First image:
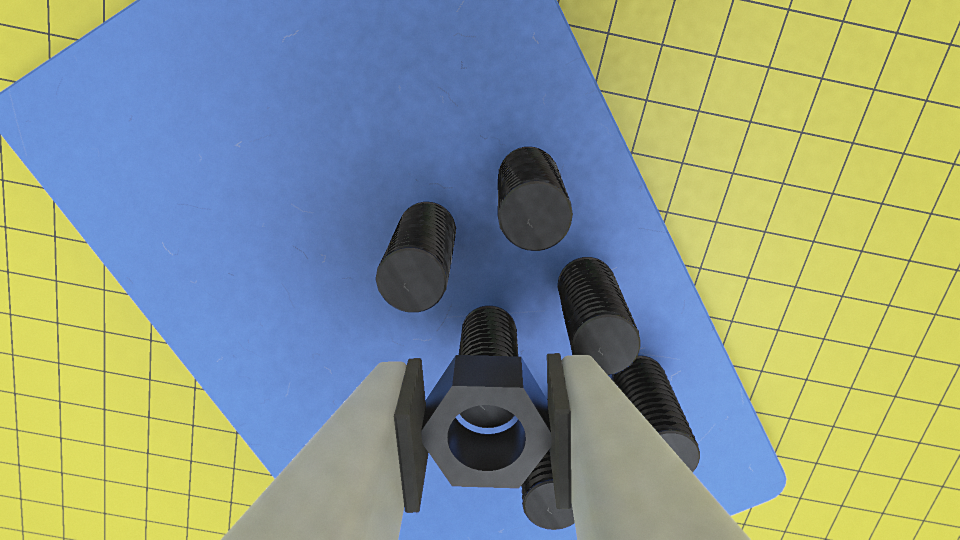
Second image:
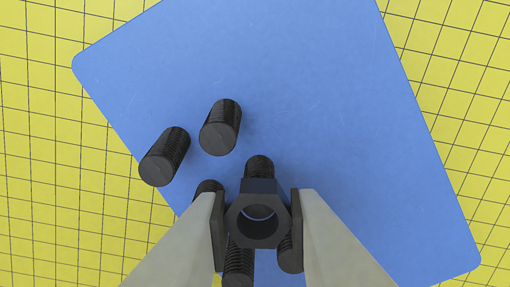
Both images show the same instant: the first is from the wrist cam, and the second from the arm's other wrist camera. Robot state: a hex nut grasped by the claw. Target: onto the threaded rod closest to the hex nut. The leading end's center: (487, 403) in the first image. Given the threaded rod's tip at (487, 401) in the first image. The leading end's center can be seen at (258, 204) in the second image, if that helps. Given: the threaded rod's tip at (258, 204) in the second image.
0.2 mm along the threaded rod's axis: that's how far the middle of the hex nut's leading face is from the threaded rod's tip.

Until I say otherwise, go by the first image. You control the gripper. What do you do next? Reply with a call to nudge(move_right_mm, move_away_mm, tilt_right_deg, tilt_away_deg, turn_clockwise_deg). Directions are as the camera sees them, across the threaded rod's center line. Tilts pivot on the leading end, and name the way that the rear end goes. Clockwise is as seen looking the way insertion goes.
nudge(0.0, -0.3, 0, 0, 0)
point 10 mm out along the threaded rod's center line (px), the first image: (486, 435)
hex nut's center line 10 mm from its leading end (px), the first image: (486, 438)
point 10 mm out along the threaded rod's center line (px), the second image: (257, 222)
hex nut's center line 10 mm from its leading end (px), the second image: (257, 221)
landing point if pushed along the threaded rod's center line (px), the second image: (258, 203)
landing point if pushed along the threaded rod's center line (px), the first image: (487, 402)
